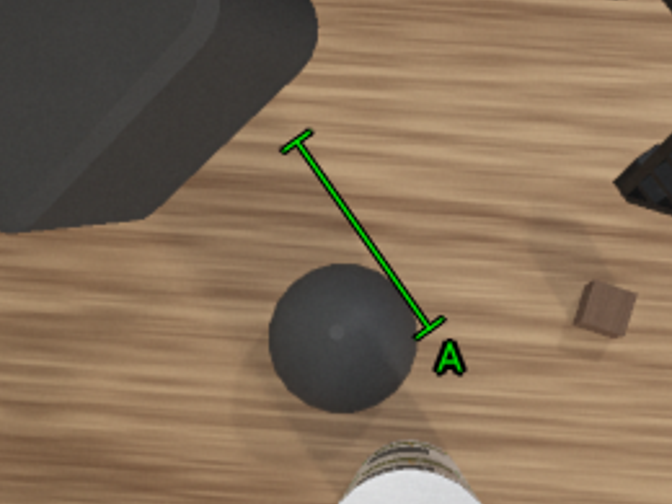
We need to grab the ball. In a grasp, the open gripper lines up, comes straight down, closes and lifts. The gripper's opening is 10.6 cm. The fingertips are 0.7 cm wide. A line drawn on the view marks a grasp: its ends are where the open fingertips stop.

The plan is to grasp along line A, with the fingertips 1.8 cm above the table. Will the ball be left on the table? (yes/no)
yes
